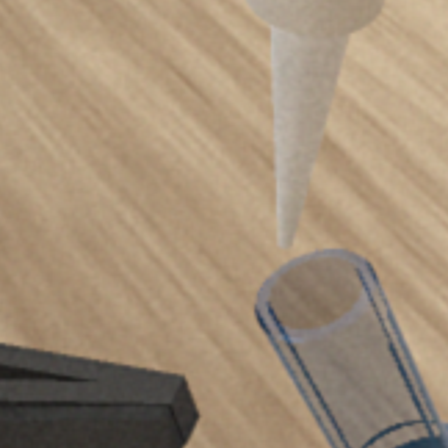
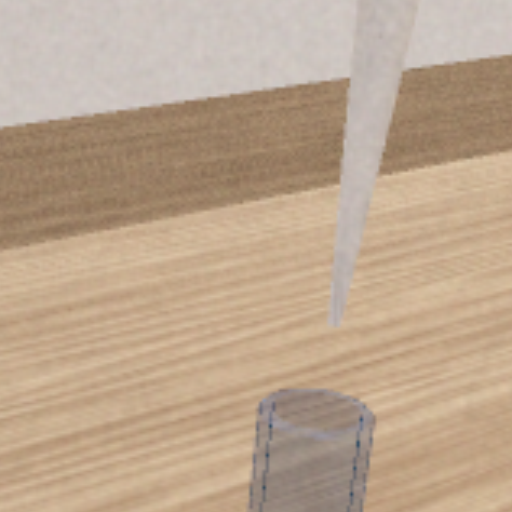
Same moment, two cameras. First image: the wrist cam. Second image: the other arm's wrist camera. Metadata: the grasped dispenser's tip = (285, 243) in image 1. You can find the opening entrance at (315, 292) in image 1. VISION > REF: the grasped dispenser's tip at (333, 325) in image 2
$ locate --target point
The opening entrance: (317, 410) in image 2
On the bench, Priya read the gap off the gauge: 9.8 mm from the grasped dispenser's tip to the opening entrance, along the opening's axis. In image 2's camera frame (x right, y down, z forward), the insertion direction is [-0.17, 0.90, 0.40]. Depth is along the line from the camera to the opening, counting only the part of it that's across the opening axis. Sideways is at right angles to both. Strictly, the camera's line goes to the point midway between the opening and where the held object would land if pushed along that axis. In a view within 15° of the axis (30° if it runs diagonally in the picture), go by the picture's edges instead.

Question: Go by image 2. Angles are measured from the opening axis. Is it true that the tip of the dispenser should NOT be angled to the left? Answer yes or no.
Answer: yes
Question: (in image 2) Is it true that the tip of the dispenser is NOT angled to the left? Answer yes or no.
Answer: no
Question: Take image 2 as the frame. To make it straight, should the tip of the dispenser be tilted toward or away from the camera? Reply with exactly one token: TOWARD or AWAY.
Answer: AWAY
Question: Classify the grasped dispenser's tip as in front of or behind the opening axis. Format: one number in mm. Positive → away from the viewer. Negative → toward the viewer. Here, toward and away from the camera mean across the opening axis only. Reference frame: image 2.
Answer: 0
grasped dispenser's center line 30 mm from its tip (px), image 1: (308, 53)
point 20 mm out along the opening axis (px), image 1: (256, 175)
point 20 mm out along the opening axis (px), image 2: (338, 230)
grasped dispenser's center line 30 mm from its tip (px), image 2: (382, 35)
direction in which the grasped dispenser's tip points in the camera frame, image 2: [-0.17, 0.98, 0.07]
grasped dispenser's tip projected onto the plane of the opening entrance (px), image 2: (323, 411)
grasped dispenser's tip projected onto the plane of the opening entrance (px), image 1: (313, 297)
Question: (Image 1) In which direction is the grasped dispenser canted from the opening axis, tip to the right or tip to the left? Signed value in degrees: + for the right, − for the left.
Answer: -16
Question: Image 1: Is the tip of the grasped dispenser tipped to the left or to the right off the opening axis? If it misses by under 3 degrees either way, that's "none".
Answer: left
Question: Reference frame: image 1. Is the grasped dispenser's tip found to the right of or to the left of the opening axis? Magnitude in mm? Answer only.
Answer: 0 mm
